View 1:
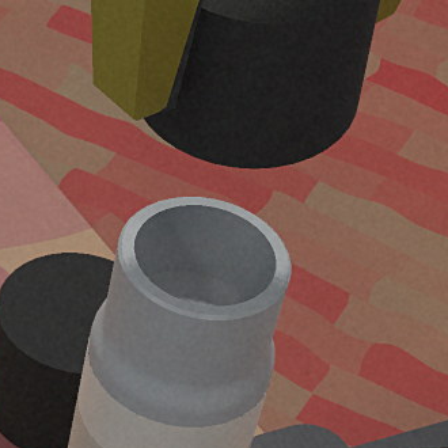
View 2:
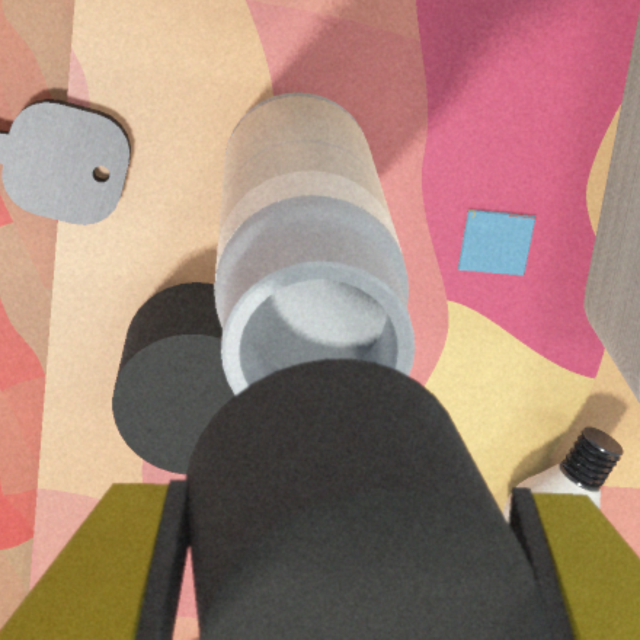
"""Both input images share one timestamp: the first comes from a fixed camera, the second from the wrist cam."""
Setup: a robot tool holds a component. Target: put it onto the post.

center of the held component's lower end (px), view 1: (244, 87)
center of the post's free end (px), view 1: (205, 254)
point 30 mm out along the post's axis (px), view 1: (238, 120)
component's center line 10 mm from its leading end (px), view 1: (251, 40)
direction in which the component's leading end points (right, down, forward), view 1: [-0.02, 0.58, 0.82]
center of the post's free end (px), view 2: (318, 352)
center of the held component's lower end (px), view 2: (326, 483)
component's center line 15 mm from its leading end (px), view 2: (348, 554)
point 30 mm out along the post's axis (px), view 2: (330, 454)
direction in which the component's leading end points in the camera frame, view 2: [-0.17, -0.40, 0.90]
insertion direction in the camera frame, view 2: [-0.06, -0.40, 0.91]
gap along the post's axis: 35.7 mm
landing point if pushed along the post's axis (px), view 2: (313, 358)
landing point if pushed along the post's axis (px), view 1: (205, 249)

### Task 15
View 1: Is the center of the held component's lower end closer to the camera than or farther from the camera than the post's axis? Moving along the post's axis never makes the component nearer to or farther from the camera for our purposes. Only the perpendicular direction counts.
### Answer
farther

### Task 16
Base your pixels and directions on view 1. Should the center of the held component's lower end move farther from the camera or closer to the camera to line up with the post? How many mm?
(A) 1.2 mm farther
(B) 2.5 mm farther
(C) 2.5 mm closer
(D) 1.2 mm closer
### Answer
D

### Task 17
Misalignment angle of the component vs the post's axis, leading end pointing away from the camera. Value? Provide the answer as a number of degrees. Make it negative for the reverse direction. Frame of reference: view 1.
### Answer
5

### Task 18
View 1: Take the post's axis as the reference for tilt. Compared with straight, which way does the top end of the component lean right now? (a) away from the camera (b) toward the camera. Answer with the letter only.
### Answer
b

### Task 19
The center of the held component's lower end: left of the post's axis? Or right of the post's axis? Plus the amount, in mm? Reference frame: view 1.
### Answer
0.2 mm left

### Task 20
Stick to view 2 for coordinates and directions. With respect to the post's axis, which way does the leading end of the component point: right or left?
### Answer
left

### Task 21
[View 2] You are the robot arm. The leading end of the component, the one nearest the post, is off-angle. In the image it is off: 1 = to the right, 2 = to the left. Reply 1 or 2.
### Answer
2

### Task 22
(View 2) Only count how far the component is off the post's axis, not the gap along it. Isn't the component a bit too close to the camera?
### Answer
No

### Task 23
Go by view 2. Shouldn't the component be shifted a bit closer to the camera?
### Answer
Yes
